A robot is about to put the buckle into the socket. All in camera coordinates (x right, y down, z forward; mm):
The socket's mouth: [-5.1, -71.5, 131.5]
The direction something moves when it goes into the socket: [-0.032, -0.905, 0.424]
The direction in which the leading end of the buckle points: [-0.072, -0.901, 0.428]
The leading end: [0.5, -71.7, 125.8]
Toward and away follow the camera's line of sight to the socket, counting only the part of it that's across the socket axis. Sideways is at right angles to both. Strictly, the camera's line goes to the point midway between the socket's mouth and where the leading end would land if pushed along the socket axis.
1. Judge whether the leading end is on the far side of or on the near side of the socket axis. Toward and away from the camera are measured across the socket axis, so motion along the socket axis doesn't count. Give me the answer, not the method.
Near side
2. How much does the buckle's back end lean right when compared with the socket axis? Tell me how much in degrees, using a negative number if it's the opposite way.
2.3
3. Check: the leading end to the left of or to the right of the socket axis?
Right
